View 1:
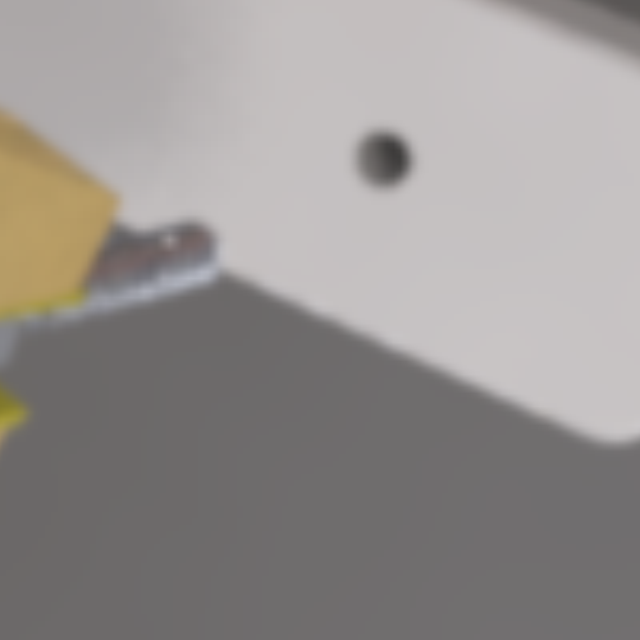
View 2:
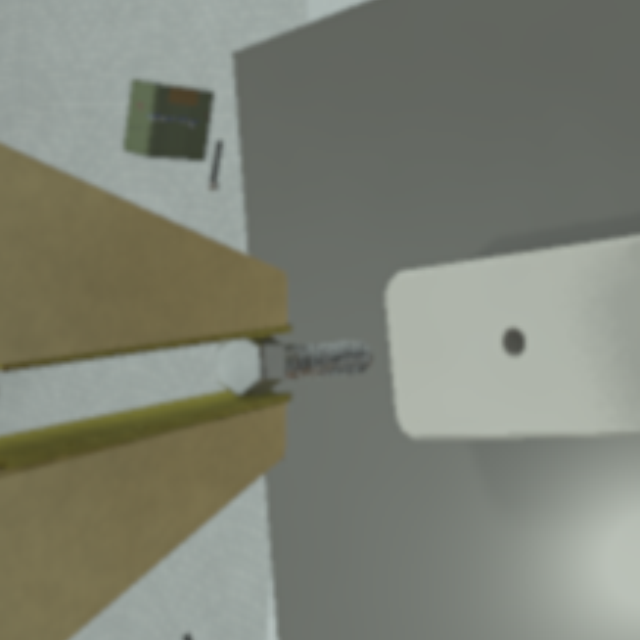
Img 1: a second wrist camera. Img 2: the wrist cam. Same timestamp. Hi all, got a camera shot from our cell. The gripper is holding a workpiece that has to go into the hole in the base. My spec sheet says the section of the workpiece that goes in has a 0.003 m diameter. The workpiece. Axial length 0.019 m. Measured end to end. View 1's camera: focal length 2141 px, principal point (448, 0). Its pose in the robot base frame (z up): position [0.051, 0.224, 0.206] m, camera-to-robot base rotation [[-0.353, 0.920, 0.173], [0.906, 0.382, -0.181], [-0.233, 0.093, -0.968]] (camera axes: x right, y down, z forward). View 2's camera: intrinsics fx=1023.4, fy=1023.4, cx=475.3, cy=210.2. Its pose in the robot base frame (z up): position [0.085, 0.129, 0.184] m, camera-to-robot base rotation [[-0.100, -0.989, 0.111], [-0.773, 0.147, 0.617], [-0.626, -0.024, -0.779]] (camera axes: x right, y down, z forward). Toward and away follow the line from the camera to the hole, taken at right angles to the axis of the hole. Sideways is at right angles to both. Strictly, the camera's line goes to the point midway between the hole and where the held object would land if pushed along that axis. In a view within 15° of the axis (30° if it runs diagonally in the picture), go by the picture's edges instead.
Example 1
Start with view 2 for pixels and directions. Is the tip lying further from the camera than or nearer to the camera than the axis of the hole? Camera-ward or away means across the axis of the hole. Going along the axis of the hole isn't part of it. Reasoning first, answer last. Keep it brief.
View 2: tip at (360, 357), hole at (513, 342)
View 1: tip at (197, 251), hole at (382, 159)
Let g be the gap along the axis, d the offset away from view 2's camera, and s the offset downward in view 2
s ≈ -0.4 mm
In view 2 it looks 14.8 mm out along the axis: 0.6 g + 0.8 d = 14.8
In view 1 it looks 9.5 mm out along the axis: 0.31 g - 0.58 d - 0.76 s = 9.5
Solving: g = 26.7 mm, d = -1.6 mm
=> nearer

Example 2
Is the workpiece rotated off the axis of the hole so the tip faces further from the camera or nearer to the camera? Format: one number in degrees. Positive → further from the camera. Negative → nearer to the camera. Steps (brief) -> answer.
If it were straight, the workpiece would be seen about 46° from end-on
It's seen about 31° from end-on
Its back end leans 46 - 31 = 15° nearer to the camera, so its tip points further from the camera
=> 15
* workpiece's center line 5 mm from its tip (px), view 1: (132, 267)
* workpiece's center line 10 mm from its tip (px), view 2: (300, 360)
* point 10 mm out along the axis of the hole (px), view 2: (459, 349)
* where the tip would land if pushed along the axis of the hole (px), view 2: (523, 337)
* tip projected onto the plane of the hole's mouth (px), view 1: (356, 156)

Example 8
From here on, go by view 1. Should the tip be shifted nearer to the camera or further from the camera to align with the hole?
nearer

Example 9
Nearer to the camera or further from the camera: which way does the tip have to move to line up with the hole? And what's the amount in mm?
1.3 mm nearer
